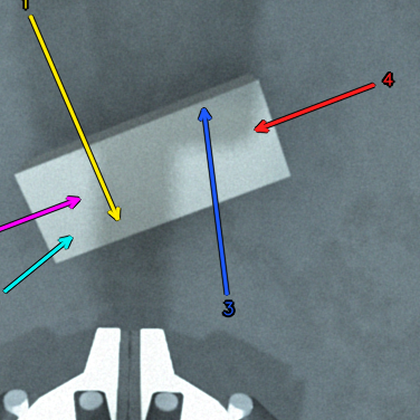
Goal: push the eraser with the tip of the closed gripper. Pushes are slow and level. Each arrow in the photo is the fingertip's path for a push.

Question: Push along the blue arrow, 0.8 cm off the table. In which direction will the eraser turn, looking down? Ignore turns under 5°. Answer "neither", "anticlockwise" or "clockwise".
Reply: anticlockwise

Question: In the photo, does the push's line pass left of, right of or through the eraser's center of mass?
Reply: Right of it

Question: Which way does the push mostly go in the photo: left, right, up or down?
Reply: up
